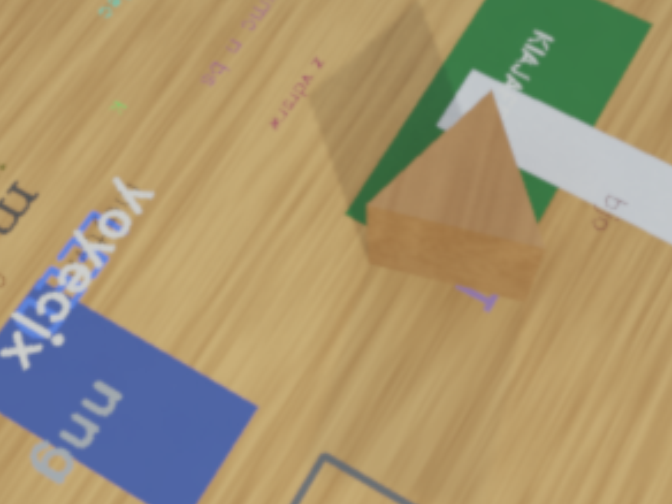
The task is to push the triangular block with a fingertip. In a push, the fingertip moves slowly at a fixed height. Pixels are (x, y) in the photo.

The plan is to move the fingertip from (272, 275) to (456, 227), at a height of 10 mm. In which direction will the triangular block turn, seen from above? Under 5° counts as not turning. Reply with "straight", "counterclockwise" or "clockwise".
straight
